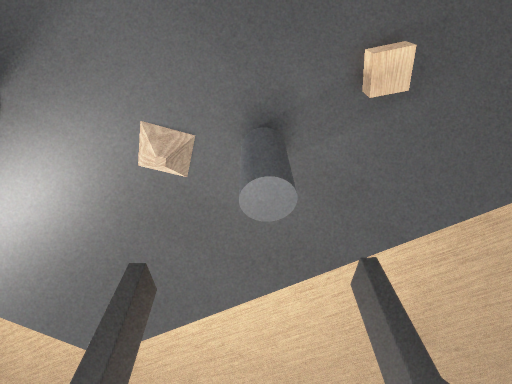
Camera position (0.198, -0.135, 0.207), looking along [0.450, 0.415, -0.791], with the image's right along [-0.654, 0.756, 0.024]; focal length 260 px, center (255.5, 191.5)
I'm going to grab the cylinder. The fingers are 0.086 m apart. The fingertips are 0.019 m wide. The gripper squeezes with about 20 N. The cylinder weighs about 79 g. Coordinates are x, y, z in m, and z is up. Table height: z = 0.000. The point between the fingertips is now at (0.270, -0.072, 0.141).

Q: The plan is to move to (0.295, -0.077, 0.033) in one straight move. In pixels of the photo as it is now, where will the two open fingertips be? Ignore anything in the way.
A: (171, 169) and (280, 167)

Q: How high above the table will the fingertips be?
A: 0.033 m

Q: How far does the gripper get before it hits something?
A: About 0.073 m

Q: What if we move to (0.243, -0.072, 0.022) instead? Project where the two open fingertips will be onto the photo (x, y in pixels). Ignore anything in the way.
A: (215, 120) and (332, 118)

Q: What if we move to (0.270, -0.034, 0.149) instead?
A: (224, 324) and (410, 319)

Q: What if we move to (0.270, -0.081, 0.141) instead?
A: (133, 269) and (342, 264)

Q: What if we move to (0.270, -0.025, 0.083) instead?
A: (241, 228) and (368, 225)
